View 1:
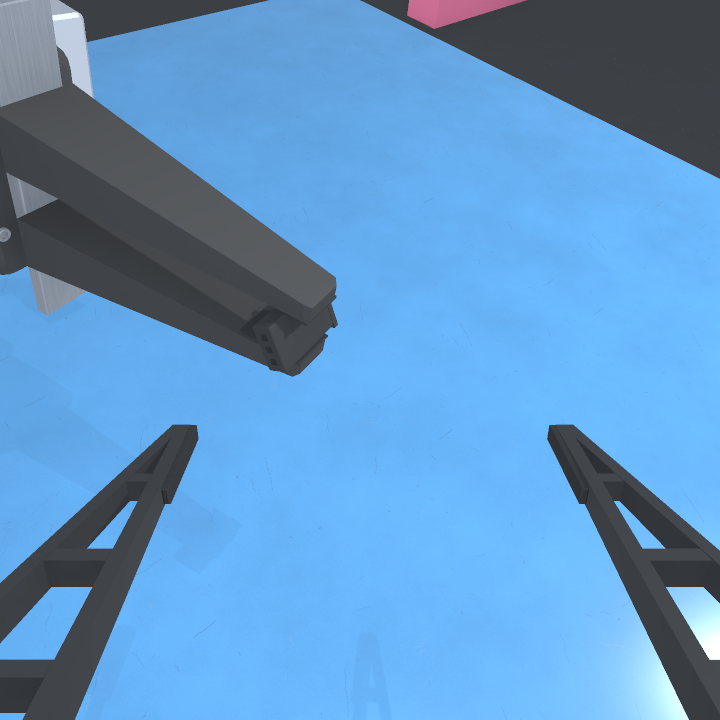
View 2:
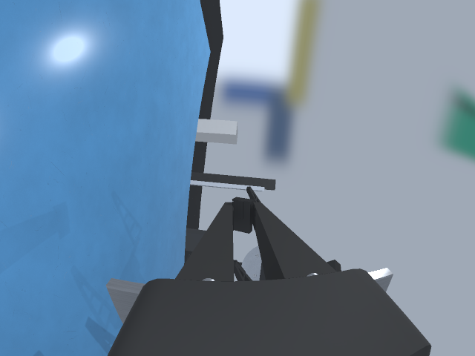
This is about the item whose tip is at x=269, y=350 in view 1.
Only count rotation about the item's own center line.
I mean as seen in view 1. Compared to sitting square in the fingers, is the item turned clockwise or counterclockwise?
counterclockwise
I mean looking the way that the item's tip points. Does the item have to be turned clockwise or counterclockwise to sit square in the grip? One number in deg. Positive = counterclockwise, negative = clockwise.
30
